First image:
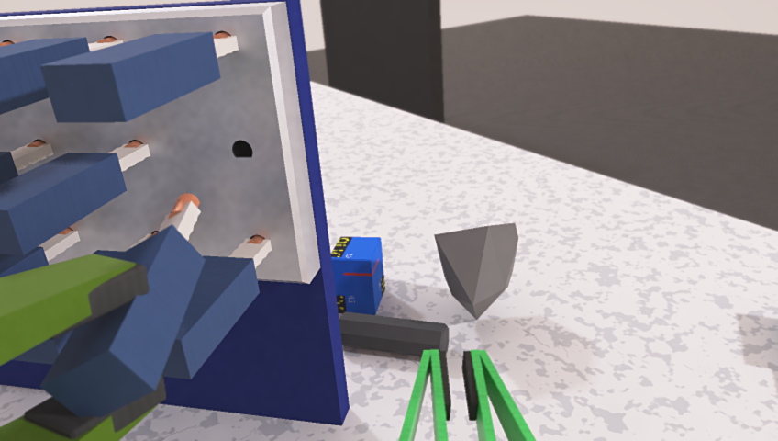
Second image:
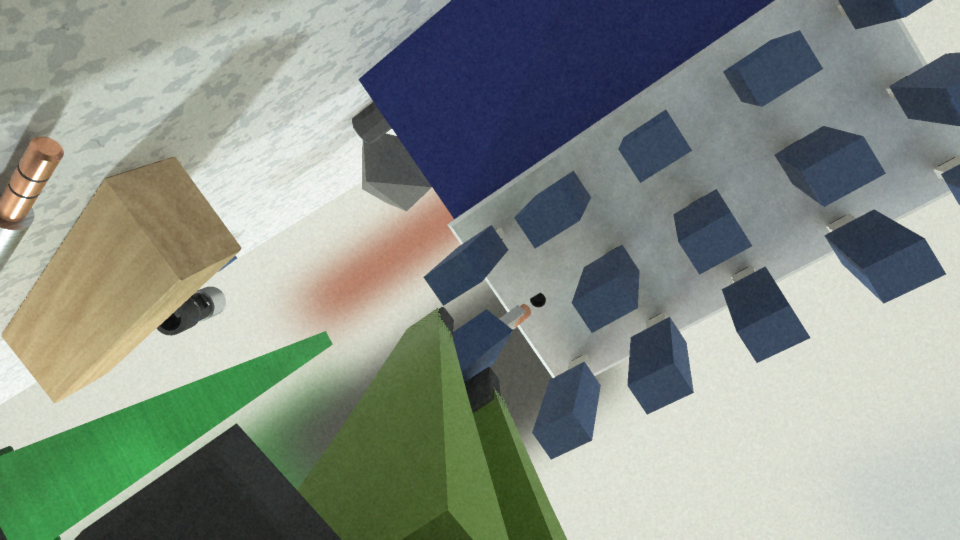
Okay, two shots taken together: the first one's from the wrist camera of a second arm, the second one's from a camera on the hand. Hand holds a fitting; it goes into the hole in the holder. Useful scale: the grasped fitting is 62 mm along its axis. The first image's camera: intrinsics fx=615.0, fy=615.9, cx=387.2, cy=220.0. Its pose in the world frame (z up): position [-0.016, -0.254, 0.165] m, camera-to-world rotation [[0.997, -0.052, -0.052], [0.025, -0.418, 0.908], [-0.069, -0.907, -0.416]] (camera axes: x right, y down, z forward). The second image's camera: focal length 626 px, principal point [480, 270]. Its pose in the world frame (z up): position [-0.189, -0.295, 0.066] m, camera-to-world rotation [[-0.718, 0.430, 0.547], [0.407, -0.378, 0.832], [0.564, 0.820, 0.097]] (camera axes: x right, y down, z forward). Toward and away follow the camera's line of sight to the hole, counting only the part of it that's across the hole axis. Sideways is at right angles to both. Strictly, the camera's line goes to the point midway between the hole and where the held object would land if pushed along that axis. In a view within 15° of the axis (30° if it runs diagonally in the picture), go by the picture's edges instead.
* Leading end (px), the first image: [188, 202]
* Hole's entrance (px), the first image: [242, 150]
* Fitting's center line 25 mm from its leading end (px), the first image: [160, 259]
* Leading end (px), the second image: [524, 310]
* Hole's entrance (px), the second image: [537, 299]
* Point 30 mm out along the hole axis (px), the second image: [523, 327]
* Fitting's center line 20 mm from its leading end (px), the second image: [496, 331]
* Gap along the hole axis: 27 mm
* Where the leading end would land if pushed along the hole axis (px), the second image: [537, 287]
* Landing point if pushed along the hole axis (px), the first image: [236, 165]

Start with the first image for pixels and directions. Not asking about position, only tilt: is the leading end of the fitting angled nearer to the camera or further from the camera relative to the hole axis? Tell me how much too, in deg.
8° further

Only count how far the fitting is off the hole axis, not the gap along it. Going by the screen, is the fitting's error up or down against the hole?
The error is down on the screen.

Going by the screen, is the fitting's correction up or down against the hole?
The correction is up on the screen.

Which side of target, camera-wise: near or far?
Far.

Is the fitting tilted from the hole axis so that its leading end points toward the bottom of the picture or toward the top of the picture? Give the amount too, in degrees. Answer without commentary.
14° up

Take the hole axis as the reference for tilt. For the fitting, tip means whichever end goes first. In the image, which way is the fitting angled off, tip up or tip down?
Tip up

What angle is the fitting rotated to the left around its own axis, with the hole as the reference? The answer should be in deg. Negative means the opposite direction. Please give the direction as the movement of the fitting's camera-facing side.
+26

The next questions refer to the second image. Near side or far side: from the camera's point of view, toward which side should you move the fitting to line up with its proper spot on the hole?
Far side

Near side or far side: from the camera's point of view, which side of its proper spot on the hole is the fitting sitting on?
Near side
